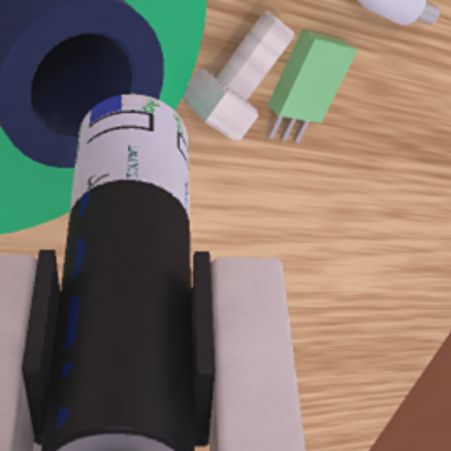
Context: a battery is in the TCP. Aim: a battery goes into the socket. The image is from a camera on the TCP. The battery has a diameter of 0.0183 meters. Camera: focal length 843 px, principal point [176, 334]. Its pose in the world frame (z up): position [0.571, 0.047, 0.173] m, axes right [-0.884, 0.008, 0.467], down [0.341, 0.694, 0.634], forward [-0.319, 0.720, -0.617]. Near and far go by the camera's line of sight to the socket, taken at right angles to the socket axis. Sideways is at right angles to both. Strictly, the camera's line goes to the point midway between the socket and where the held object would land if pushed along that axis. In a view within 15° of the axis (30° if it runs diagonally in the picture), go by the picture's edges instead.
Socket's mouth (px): [84, 88]
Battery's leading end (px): [133, 140]
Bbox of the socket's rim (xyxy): [32, 35, 133, 138]
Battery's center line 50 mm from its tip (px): [122, 373]
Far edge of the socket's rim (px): [113, 121]
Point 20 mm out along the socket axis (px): [132, 144]
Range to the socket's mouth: 15.8 cm
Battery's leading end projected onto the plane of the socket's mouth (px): [91, 92]
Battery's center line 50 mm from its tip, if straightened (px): [299, 327]
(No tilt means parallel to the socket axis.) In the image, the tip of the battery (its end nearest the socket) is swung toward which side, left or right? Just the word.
right
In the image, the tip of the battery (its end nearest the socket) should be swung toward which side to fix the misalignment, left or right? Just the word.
left
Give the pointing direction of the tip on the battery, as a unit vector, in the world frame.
[-0.46, -0.05, -0.89]
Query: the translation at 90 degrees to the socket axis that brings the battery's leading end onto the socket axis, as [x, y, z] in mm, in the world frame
[1.4, -1.2, 0.0]
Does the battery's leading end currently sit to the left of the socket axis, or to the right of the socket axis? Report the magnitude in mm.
Right, 0.5 mm
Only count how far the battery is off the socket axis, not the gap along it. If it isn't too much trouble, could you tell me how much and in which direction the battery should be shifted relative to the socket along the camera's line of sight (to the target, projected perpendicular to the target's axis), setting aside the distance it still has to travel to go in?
1.7 mm toward the camera
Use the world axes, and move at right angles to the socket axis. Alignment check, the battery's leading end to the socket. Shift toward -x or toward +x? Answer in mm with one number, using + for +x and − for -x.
+1.4
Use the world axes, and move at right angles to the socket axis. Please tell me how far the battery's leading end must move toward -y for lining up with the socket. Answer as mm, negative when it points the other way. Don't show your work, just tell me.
+1.2
